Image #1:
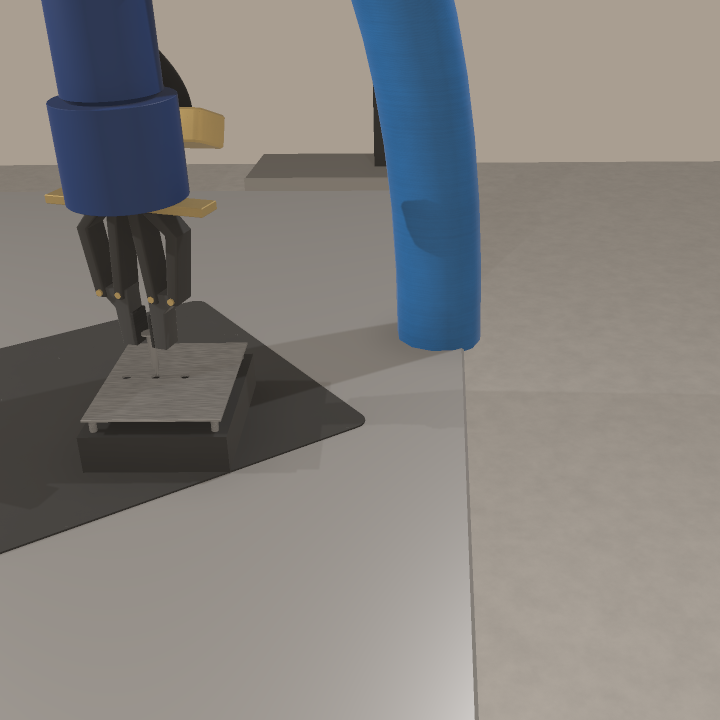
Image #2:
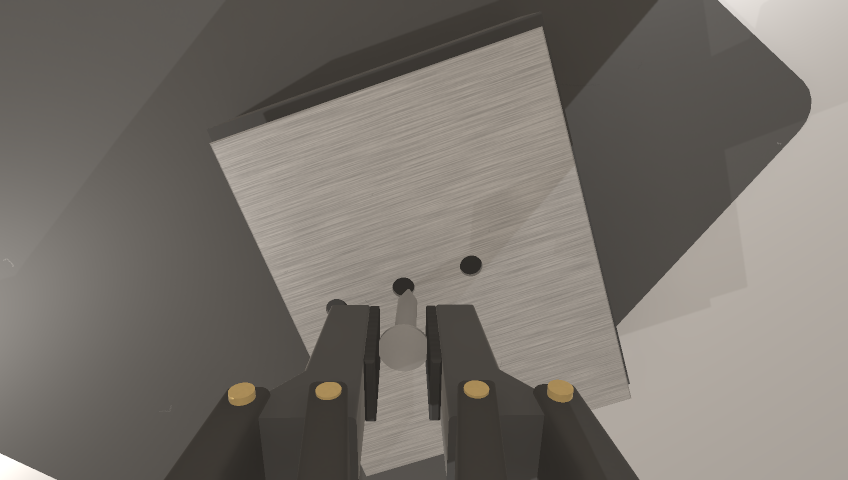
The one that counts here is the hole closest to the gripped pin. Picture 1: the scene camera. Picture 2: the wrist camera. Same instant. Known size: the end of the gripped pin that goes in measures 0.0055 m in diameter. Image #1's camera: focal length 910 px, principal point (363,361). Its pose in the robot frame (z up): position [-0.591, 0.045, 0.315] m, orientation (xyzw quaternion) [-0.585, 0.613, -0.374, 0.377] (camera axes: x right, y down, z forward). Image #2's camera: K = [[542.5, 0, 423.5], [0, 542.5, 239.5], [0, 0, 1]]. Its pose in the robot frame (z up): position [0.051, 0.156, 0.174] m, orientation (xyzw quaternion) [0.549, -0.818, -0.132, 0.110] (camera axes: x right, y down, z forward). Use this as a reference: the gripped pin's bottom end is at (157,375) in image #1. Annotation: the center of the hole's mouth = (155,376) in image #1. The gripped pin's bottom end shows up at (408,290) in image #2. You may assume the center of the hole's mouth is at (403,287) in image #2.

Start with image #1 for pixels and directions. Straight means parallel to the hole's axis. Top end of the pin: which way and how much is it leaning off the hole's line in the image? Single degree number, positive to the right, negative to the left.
-2°
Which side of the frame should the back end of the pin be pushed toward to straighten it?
Right
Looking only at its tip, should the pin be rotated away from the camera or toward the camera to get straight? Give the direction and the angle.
Away from the camera, 2°
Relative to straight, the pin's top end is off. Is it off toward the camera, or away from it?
away
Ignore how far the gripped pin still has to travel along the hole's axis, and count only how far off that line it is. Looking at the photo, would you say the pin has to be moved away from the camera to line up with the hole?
Yes
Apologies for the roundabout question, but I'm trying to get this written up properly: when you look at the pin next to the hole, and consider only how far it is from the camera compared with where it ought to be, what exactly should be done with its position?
Move it farther from the camera
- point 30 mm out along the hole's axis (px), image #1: (150,337)
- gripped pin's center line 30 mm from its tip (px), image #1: (150,336)
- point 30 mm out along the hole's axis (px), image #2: (403,339)
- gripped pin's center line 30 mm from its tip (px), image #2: (404,342)
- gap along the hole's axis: 1.4 mm
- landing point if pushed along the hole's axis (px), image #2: (408,288)
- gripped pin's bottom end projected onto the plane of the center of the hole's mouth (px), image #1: (157,376)
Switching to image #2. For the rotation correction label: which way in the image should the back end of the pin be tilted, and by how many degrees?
Right, 2°
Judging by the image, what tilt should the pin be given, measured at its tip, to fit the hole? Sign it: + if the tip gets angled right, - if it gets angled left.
-2°
